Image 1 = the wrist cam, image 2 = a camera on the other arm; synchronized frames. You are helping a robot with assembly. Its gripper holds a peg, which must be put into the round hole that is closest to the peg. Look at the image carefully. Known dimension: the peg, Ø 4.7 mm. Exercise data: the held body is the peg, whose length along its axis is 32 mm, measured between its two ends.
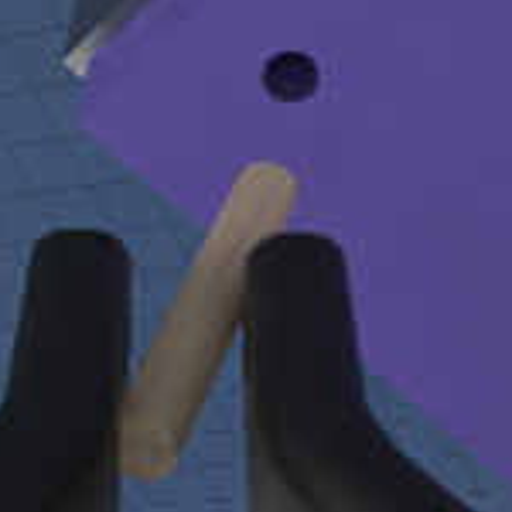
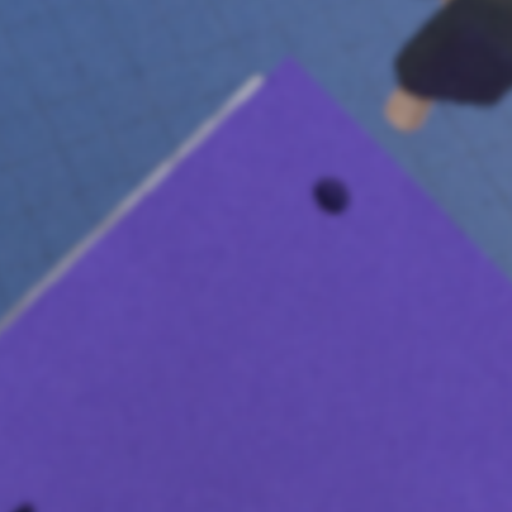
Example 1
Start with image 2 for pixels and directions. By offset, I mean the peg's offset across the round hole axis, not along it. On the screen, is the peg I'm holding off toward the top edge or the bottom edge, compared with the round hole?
top
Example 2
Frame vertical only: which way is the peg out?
Toward the top
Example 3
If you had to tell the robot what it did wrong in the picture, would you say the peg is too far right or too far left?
I'd say it's too far right.
